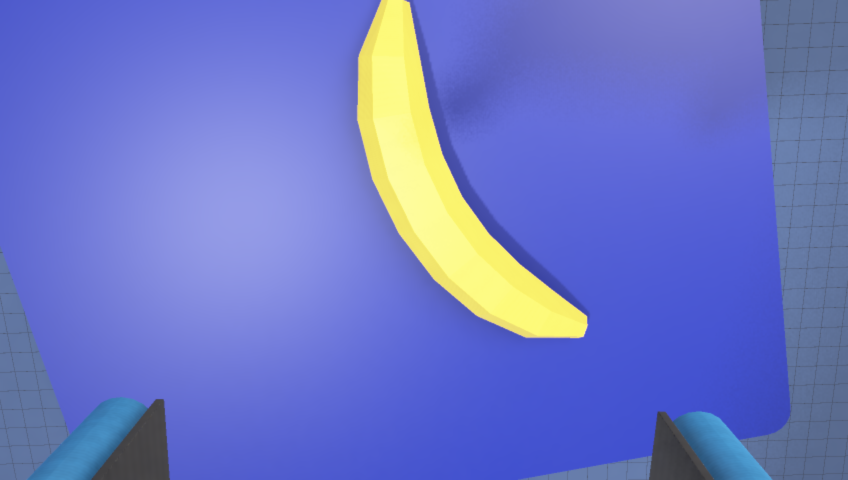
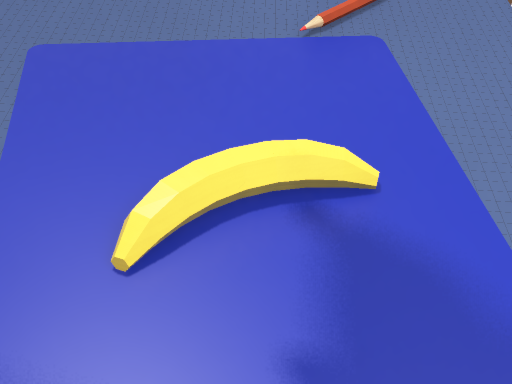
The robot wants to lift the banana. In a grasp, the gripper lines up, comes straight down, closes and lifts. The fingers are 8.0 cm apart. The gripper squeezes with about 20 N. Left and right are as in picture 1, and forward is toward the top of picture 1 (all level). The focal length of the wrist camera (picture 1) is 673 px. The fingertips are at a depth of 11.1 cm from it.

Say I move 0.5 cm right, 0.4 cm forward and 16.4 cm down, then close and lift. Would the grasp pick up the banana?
No.

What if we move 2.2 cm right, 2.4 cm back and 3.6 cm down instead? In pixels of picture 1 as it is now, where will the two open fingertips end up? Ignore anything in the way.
(332, 449) and (687, 457)

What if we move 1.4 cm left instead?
(84, 440) and (569, 451)

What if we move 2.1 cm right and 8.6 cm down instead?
(348, 280) and (623, 287)
